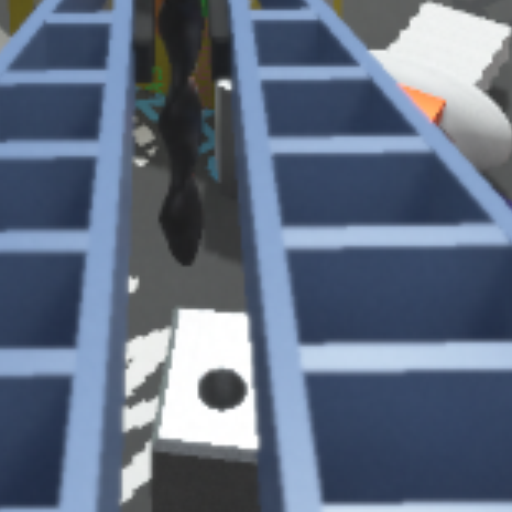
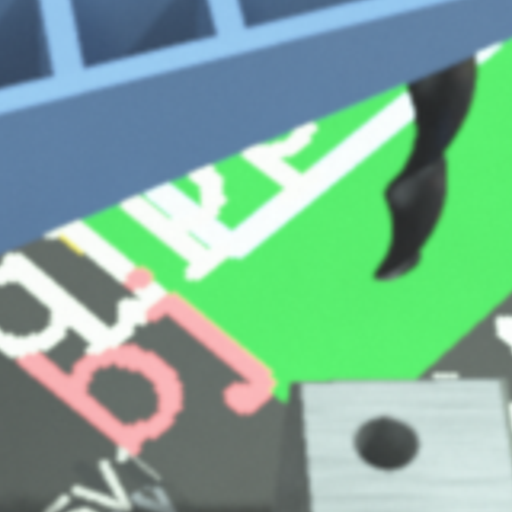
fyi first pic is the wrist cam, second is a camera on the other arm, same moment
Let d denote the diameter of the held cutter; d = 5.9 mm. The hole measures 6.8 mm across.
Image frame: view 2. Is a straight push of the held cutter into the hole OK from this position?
No. Move the held cutter 2.6 mm to the right and 4.8 mm toward the viewer. Then guide it straight in.
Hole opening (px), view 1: (222, 388)
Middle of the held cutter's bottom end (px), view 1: (180, 251)
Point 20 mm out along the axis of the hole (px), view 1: (221, 276)
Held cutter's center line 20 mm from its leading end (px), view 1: (180, 124)
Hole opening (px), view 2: (386, 441)
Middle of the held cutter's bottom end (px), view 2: (397, 265)
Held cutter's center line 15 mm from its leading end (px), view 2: (421, 169)
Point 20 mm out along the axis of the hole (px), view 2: (409, 337)
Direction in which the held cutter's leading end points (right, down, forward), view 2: [0.00, 0.56, 0.83]
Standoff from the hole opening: 24.8 mm
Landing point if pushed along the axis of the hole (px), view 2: (369, 400)
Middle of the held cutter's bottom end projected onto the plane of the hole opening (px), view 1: (183, 392)
